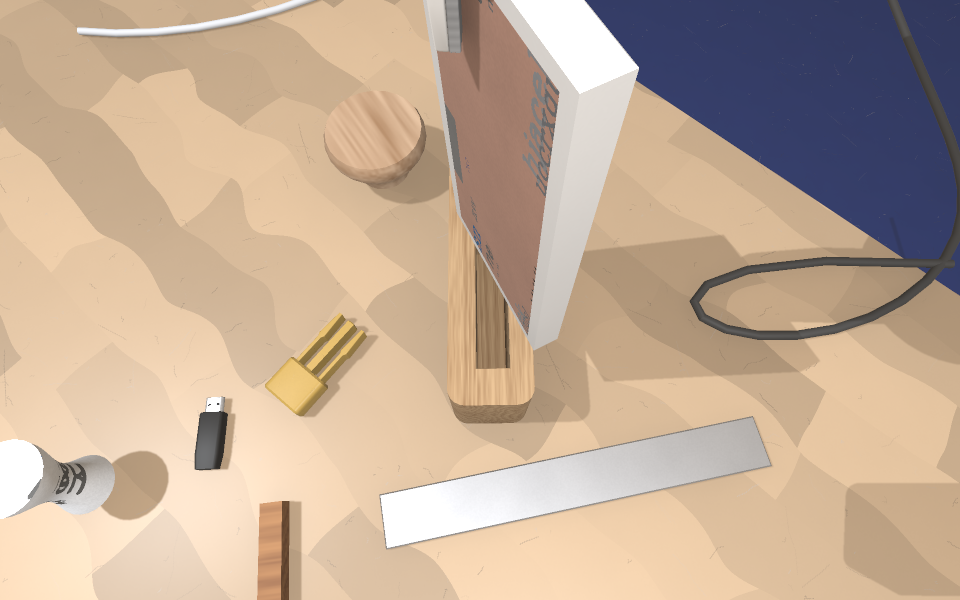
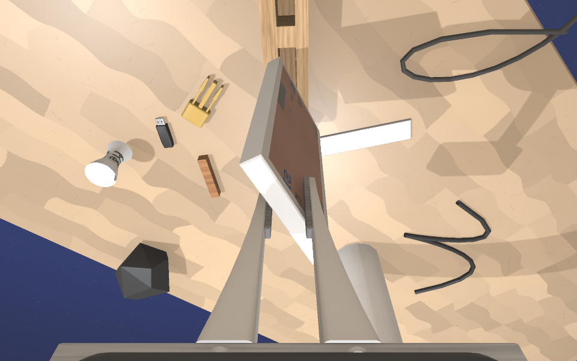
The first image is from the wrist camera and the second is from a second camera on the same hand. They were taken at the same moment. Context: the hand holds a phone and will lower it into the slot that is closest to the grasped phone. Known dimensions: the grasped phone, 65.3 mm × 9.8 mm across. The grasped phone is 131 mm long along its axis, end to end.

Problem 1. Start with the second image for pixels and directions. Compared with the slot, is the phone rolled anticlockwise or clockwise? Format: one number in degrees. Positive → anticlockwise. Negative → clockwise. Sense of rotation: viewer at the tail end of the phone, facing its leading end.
26

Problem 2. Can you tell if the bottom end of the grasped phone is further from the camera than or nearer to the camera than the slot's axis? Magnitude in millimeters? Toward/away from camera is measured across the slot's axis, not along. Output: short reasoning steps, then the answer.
The second image: leading end at (295, 98), slot at (288, 93)
The first image: leading end at (504, 273), slot at (491, 285)
Let g be the gap along the axis, d the offset away from the second image's camera, and s the offset to the right in the second image
s ≈ 4.9 mm
In the second image it looks 3.7 mm out along the axis: 0.37 g + 0.93 d - 0.02 s = 3.7
In the first image it looks 5.0 mm out along the axis: 0.39 g - 0.92 d + 0.02 s = 5.0
Solving: g = 11.5 mm, d = -0.5 mm
Answer: 0.5 mm nearer

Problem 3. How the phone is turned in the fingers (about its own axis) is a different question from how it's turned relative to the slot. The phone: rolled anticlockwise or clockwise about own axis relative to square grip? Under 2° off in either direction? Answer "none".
Anticlockwise

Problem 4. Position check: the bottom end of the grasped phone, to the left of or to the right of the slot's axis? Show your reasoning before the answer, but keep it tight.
Leading end at (295, 98), slot at (288, 93)
Gap along the axis ≈ 11.6 mm
Pushed straight in, it lands at (294, 93)
Its miss has a component of 6.2 px to the right
Scale that way ≈ 1.28 px/mm
Offset = 6.2 / 1.28 = 4.8 mm
Answer: Right
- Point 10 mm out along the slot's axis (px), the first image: (491, 275)
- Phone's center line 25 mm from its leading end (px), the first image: (504, 243)
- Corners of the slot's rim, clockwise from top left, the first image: (475, 212), (505, 212), (510, 367), (476, 368)
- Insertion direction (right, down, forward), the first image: [0.01, 0.36, 0.93]
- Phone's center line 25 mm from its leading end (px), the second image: (294, 112)
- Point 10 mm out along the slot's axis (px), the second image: (288, 98)
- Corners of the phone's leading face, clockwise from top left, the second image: (269, 63), (279, 57), (318, 130), (308, 134)
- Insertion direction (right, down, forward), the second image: [0.00, -0.59, 0.80]
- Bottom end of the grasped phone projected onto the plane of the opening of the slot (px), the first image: (503, 284)
